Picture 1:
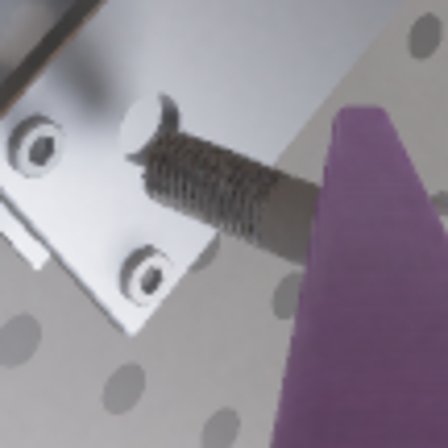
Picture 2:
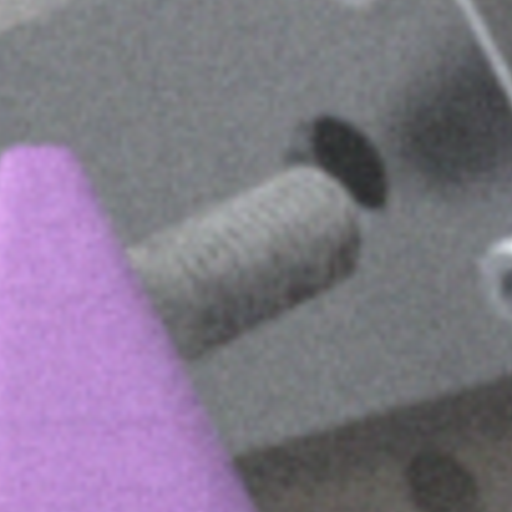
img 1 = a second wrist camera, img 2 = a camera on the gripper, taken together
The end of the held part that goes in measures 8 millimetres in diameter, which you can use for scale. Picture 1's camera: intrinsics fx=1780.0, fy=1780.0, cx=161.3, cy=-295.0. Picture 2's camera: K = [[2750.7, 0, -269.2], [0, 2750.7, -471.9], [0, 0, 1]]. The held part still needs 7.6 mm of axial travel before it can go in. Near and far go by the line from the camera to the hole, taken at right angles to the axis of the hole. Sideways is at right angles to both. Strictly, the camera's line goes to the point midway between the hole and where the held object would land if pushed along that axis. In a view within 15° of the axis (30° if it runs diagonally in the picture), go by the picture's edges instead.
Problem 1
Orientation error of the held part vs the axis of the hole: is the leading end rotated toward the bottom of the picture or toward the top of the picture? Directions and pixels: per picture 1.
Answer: down

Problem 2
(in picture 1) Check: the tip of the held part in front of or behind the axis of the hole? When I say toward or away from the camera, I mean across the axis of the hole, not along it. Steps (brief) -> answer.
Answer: Picture 1: leading end at (166, 165), hole at (150, 129)
Picture 2: leading end at (321, 223), hole at (336, 172)
Let g be the gap along the axis, d the offset away from picture 1's camera, and s the offset downward in picture 1
s ≈ 2.4 mm
In picture 1 it looks 3.3 mm out along the axis: 0.68 g + 0.73 d - 0.01 s = 3.3
In picture 2 it looks 2.2 mm across the axis (down is positive): -0.99 d - 0.11 s = 2.2
Solving: g = 7.6 mm, d = -2.5 mm
Answer: in front

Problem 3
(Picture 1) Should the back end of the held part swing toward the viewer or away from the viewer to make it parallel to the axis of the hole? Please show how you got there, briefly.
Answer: Leading end at (166, 165)
10 mm back along its center line: (237, 194)
If it were straight, that would be at (226, 200)
The difference has a component of 7.2 px away from the viewer
At about 7.01 px/mm, that's 7.2 / 7.01 = 1.0 mm
Its back end leans asin(1.0 / 10) = 6° that way, so its leading end points toward the viewer
Answer: toward

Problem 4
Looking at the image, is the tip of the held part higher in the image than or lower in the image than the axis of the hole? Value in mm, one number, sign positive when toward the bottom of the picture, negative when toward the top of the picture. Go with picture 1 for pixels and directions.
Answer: 2.4

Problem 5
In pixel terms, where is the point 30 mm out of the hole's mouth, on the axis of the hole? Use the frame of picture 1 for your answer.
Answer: (335, 234)

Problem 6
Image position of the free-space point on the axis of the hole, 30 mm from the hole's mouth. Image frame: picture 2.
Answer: (79, 341)

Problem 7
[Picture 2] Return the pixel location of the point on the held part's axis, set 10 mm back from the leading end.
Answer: (220, 273)

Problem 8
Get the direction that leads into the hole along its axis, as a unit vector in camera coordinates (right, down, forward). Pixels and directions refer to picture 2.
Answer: [0.68, -0.18, 0.71]

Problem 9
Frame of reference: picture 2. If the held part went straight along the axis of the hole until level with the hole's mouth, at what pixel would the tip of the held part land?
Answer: (380, 183)

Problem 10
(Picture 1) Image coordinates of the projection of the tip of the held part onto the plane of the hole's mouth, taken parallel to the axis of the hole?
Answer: (124, 140)

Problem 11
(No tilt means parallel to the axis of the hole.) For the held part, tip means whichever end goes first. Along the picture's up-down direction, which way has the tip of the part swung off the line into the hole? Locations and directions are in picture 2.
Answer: Downward

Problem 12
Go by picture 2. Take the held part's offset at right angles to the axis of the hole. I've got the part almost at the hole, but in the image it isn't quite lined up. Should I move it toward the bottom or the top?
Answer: top
